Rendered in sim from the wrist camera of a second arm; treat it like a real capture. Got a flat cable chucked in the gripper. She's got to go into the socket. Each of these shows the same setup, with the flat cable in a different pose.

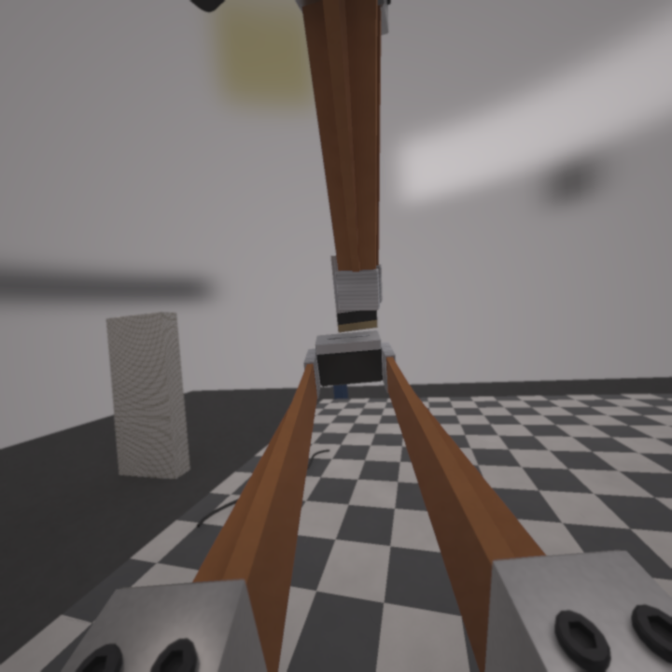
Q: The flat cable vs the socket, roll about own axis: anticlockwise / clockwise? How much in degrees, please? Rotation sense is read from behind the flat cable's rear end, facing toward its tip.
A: 7° anticlockwise
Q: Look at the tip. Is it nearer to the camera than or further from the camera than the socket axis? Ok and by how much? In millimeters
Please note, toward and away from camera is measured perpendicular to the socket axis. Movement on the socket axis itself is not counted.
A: 3.9 mm further
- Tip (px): [358, 330]
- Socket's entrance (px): [347, 337]
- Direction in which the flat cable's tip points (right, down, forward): [0.09, 0.94, 0.34]

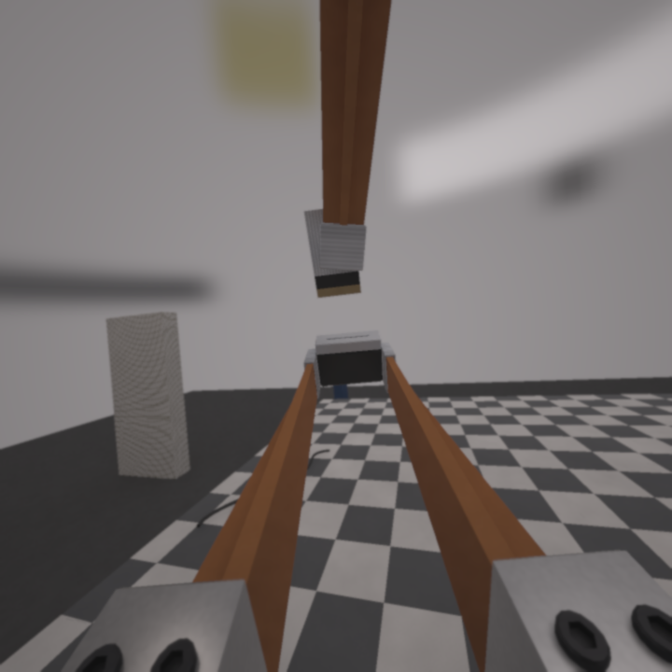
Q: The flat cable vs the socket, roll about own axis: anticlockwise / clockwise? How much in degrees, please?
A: 1° clockwise
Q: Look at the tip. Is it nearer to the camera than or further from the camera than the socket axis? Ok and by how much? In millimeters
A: 0.0 mm
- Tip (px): [339, 295]
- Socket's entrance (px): [347, 337]
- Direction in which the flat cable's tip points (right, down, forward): [0.12, 0.92, 0.38]

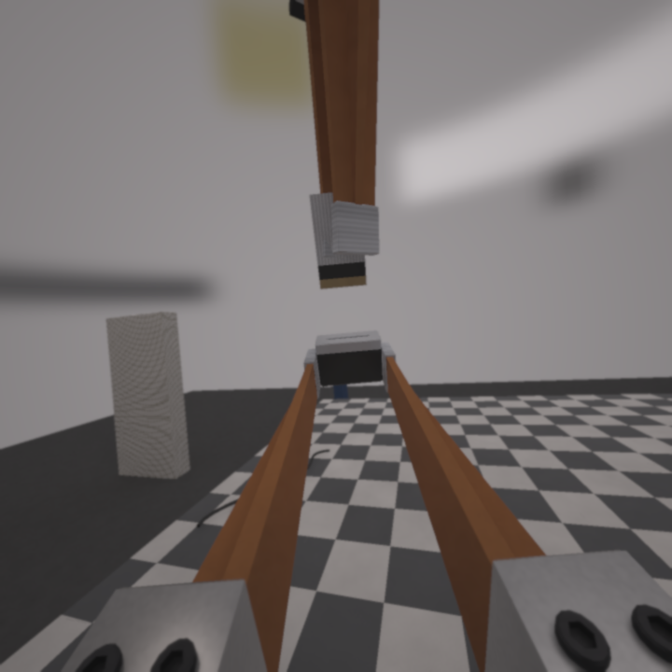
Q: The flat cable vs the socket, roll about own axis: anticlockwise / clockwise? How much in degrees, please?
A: 1° anticlockwise
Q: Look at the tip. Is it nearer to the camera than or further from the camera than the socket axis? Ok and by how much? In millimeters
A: 5.8 mm nearer
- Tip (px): [343, 287]
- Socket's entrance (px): [347, 337]
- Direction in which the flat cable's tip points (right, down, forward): [0.09, 0.92, 0.37]

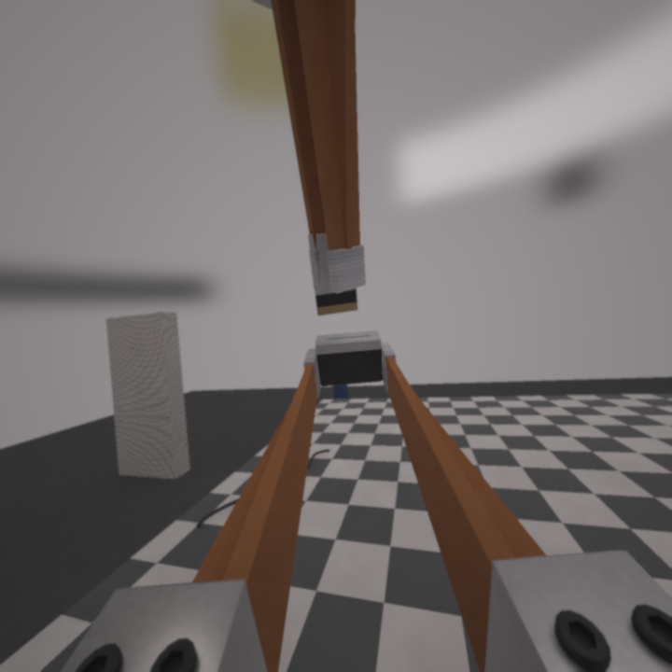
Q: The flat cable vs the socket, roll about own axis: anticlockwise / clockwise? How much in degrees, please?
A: 13° anticlockwise
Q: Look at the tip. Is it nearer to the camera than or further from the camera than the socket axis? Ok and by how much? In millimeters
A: 4.1 mm further
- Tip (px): [338, 312]
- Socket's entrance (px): [347, 337]
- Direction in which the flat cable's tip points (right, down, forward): [0.09, 0.94, 0.32]

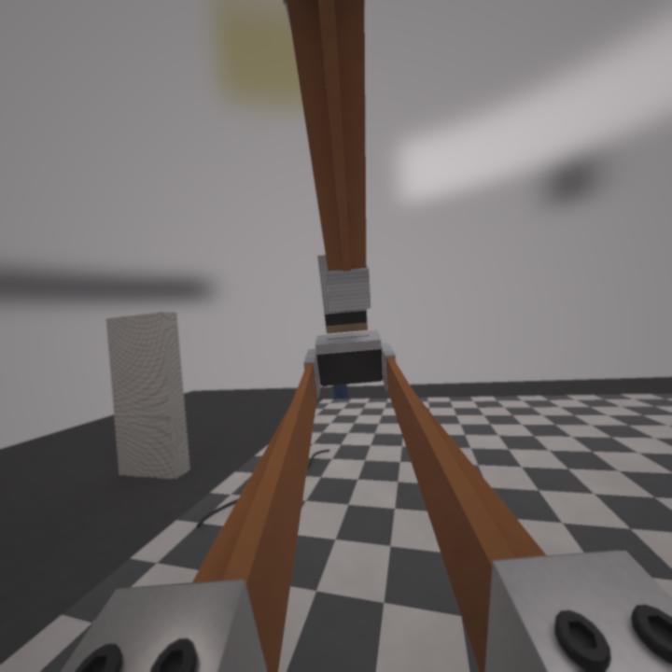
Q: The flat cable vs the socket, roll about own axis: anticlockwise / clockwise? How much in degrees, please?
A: 0°
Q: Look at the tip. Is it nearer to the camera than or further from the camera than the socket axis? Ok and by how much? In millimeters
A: 0.0 mm
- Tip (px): [347, 331]
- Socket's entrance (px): [347, 337]
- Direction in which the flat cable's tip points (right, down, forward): [0.09, 0.92, 0.37]
